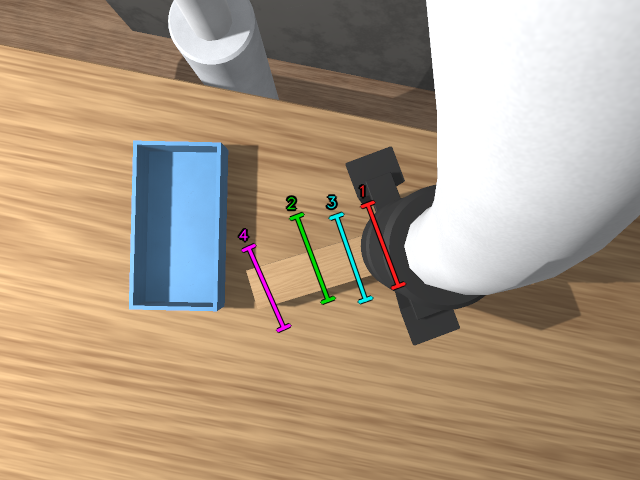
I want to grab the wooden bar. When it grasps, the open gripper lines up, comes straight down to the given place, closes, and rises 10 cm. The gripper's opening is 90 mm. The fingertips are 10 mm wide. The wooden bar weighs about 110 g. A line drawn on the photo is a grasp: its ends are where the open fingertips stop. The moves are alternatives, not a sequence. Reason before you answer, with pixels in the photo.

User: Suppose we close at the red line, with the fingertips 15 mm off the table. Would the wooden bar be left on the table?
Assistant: Open fingertips: [367, 204] and [398, 285]
Way in: clear.
The fingers overlap it by 15 mm from their tips.
Width at the pads: 40 mm
Once gripped, the pads press on it head-on.
Weight: about 110 g
Center of mass: [324, 267], 65 mm horizontally from the middle of where it's gripped
The pads can hold that.
Answer: No.

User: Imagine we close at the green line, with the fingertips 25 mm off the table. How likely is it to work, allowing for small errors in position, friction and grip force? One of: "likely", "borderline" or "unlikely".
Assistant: Open fingertips: [296, 216] and [328, 300]
Way in: clear.
The fingers overlap it by 5 mm from their tips.
Width at the pads: 40 mm
Once gripped, the pads press on it about 5° from head-on.
Weight: about 110 g
Center of mass: [324, 267], 8 mm horizontally from the middle of where it's gripped
The pads can hold that.
Answer: likely
